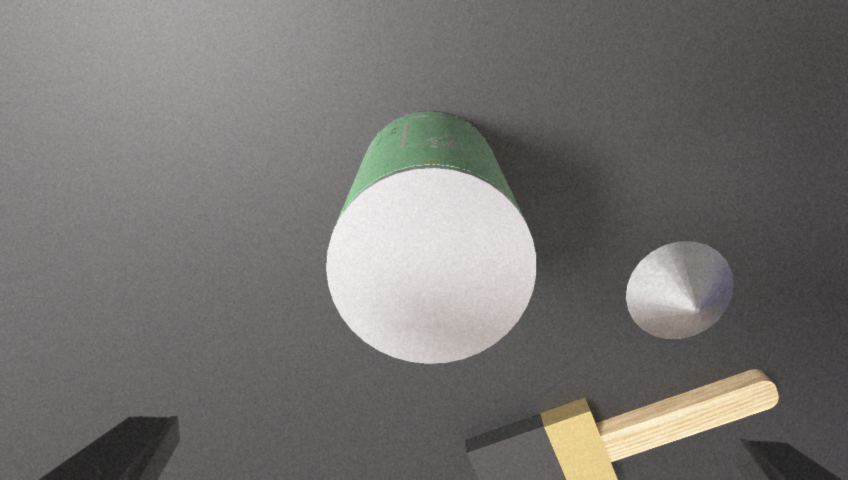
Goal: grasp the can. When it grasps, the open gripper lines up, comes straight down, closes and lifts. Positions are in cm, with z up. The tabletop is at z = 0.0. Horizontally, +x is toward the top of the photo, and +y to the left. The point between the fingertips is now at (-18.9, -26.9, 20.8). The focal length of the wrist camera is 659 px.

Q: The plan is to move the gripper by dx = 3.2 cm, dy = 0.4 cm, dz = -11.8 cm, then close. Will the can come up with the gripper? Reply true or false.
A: false

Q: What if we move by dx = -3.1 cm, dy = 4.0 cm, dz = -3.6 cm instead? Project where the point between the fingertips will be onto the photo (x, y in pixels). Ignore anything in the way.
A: (296, 455)

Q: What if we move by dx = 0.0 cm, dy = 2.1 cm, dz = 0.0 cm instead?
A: (349, 438)
